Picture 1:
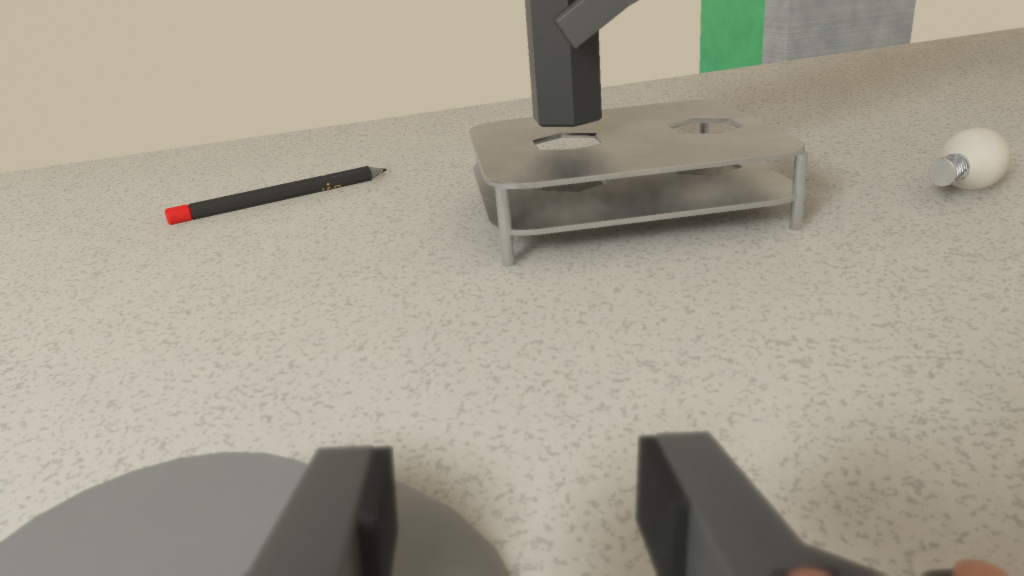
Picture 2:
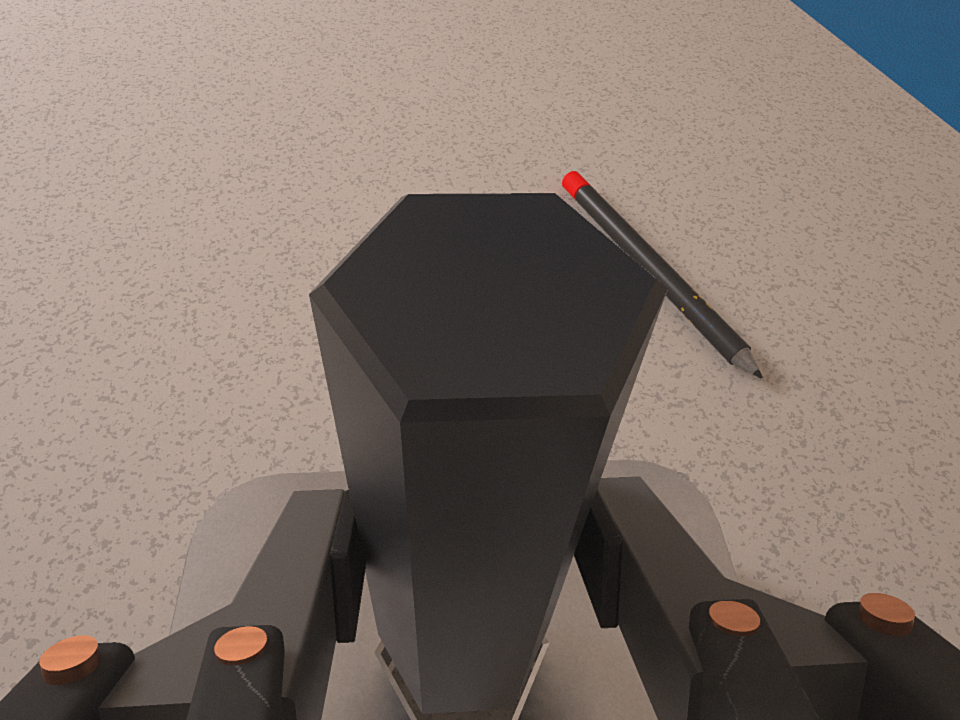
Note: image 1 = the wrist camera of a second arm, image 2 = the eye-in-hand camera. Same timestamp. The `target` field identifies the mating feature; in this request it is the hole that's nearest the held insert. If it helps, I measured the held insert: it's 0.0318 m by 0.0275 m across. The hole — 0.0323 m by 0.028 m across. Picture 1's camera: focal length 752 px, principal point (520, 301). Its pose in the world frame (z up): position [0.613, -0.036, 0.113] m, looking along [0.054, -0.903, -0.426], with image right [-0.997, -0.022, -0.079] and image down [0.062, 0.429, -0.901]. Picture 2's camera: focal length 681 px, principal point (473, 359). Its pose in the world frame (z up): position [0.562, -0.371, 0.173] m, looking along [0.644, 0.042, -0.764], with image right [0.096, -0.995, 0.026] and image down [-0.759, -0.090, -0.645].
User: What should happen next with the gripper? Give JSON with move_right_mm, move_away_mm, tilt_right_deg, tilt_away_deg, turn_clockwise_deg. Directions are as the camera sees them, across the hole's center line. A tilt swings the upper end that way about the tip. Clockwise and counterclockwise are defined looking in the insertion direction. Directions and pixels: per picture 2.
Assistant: {"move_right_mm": -0.2, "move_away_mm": 0.0, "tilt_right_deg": -1, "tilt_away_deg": 0, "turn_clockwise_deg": 0}
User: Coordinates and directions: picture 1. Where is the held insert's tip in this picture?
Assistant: (567, 120)
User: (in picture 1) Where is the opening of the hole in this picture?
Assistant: (568, 140)
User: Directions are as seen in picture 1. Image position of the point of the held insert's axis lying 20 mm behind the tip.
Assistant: (564, 73)
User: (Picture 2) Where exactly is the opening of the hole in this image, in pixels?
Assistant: (462, 647)
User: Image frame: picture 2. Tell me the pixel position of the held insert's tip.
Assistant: (464, 632)
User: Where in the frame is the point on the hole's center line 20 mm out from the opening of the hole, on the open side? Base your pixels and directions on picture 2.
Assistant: (464, 610)
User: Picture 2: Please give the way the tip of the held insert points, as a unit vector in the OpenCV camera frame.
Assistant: [-0.04, 0.65, 0.76]
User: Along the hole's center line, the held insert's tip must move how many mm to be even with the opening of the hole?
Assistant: 9.0 mm
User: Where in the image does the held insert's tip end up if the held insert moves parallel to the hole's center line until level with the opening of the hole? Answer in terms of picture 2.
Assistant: (463, 647)
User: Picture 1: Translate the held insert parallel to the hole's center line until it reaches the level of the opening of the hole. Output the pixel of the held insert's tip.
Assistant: (568, 140)
